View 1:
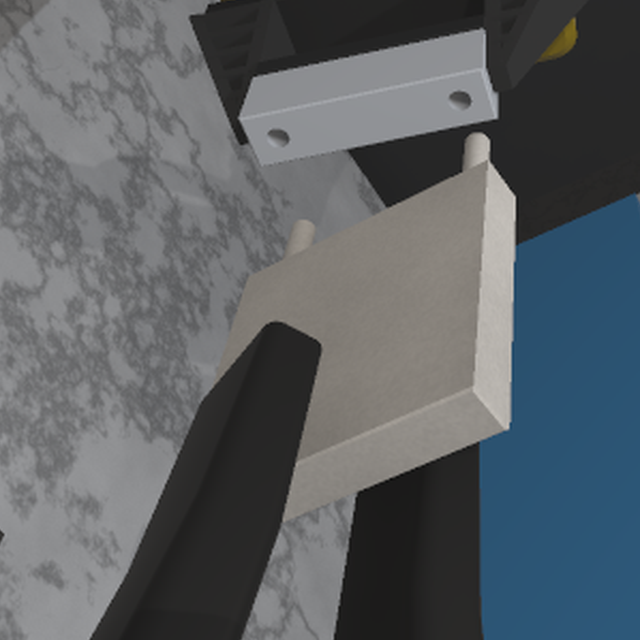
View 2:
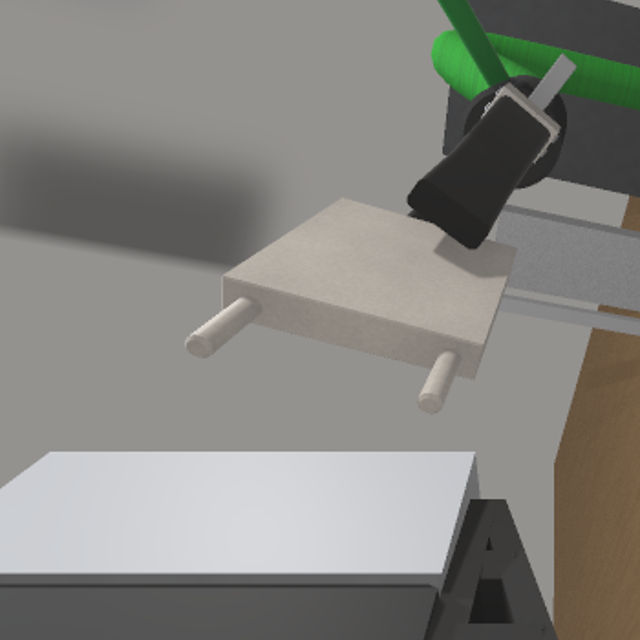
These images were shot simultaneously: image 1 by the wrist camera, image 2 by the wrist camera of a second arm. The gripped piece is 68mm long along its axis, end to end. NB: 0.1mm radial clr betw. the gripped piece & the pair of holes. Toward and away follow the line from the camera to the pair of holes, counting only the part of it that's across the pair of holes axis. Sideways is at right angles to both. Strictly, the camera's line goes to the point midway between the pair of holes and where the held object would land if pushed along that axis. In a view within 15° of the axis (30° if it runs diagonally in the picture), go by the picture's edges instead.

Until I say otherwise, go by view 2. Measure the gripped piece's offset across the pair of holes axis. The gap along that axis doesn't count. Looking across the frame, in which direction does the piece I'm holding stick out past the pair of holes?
To the left.
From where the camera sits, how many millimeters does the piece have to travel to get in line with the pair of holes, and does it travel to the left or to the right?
5.1 mm, to the right
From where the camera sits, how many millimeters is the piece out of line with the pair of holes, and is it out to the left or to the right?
5.1 mm, to the left
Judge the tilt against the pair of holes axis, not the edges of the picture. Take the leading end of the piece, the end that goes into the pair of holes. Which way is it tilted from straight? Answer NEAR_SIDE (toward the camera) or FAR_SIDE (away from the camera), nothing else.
FAR_SIDE
